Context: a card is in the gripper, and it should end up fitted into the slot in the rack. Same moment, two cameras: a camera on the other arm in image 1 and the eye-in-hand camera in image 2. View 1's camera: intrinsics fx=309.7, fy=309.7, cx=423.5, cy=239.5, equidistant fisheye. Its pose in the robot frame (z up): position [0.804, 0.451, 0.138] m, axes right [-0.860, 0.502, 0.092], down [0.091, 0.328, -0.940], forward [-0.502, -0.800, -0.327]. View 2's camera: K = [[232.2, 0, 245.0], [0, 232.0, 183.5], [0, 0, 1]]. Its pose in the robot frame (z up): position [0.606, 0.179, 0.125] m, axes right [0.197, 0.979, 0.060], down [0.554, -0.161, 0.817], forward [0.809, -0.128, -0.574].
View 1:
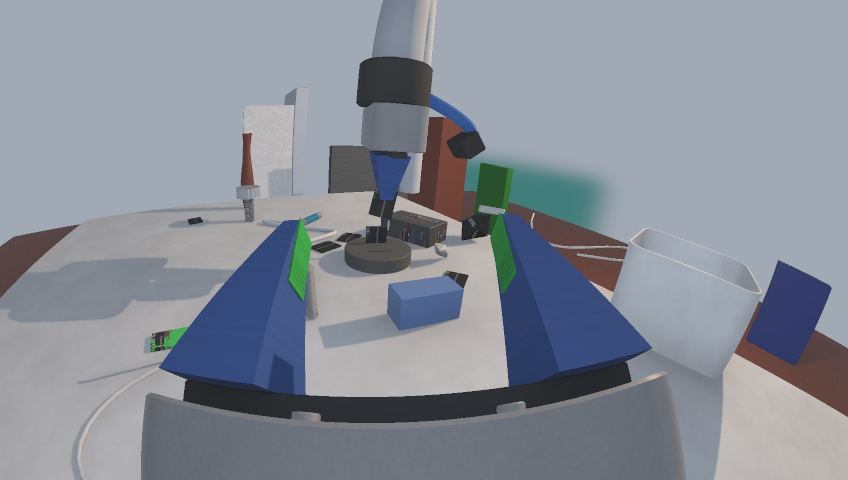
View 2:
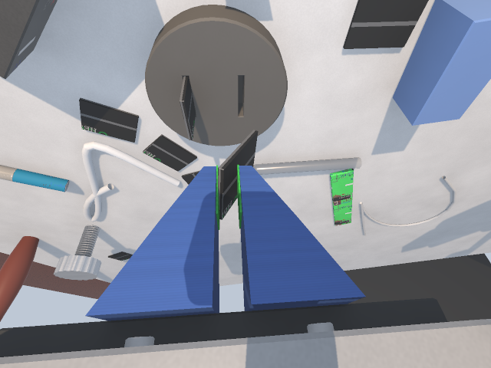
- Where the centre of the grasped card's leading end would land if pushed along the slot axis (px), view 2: (247,102)
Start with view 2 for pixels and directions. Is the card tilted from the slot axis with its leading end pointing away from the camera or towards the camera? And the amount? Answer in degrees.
Away, 20°
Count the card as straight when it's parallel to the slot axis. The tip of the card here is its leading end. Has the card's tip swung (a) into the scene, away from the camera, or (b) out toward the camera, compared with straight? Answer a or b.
a
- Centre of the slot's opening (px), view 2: (241,97)
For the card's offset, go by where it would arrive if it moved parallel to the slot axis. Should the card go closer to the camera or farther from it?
Closer
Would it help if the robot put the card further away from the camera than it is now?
No
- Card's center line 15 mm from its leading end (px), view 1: (383,203)
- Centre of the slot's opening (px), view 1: (380,251)
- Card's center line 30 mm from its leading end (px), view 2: (222,193)
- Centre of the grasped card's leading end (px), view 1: (379,217)
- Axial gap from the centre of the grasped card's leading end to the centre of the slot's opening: 38.6 mm
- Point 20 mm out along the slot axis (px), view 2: (243,122)
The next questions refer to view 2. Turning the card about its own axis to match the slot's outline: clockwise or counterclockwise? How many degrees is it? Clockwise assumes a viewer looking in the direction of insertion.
Counterclockwise, 1°
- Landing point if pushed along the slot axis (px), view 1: (378,252)
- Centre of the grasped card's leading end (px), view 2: (252,154)
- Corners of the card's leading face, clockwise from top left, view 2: (253,129), (258,130), (252,176), (248,174)
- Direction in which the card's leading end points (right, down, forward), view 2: [0.38, -0.56, 0.74]
